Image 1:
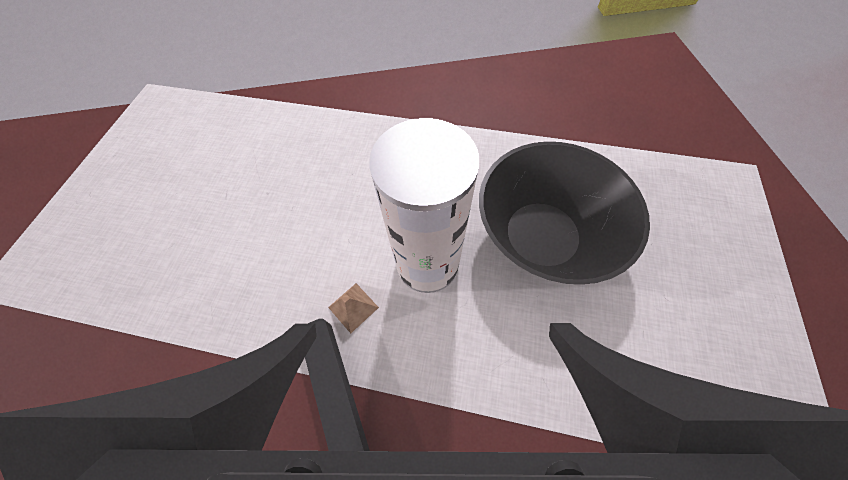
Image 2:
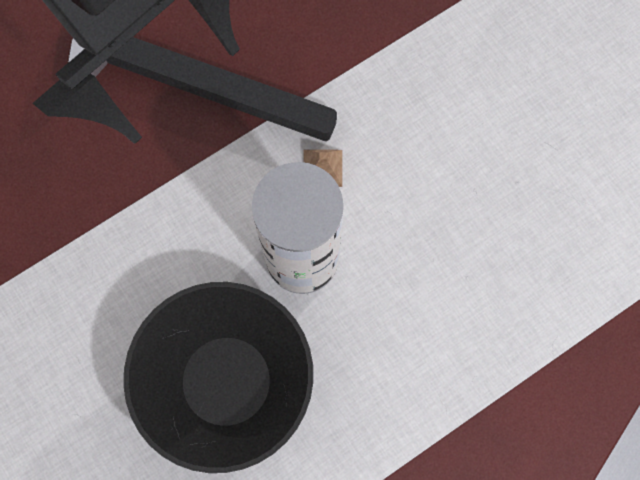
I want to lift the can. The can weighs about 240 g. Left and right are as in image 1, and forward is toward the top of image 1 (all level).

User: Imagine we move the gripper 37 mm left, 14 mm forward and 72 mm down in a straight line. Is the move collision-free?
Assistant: Yes.
